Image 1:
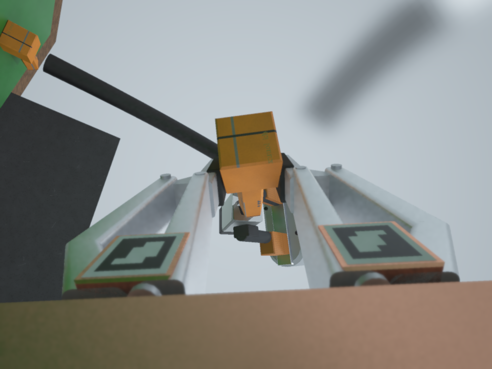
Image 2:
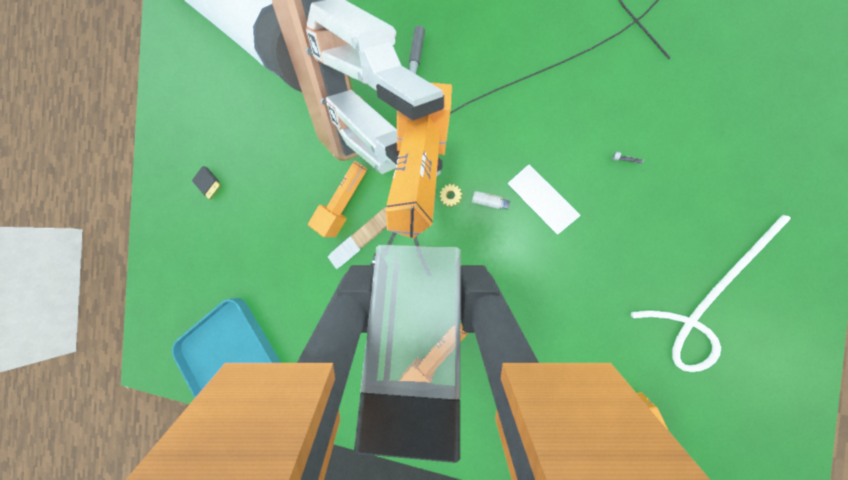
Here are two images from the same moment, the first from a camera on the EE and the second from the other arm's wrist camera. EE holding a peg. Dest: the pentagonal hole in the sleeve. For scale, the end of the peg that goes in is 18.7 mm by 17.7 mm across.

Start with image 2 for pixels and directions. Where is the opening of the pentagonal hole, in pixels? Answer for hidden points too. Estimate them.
(420, 257)

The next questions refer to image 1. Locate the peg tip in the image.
(251, 207)

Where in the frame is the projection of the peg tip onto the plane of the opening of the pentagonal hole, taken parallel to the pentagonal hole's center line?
(246, 212)

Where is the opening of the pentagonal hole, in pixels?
(247, 205)

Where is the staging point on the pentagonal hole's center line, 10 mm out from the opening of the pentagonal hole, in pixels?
(251, 201)

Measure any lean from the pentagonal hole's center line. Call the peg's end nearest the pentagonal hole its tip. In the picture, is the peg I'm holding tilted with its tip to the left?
No

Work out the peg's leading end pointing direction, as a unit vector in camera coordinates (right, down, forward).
[0.05, 0.38, 0.92]

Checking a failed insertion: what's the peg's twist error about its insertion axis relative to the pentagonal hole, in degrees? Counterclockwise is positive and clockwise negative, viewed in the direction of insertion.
4.7°

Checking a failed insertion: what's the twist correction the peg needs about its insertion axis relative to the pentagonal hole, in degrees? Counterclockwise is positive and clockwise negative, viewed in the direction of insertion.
-4.7°

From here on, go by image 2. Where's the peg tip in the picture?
(406, 223)

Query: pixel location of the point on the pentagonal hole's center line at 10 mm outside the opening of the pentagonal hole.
(421, 231)

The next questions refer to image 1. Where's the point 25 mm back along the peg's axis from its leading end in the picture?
(250, 196)

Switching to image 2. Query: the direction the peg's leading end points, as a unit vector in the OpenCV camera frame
[-0.09, 0.76, -0.64]

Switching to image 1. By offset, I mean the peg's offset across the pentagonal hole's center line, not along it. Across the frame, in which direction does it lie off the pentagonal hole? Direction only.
left

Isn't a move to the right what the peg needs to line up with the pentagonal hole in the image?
Yes

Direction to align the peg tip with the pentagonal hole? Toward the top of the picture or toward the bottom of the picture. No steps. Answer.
up

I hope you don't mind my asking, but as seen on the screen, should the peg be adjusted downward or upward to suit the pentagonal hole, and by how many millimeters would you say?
Upward, 6.1 mm

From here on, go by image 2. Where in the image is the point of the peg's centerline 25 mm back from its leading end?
(413, 182)

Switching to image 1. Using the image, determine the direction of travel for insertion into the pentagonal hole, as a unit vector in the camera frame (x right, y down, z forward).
[-0.30, 0.36, 0.89]

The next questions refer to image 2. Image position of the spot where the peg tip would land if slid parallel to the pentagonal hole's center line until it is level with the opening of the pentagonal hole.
(404, 258)

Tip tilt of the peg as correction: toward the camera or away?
As correction, the tip should be tilted 19.6° away from the camera.
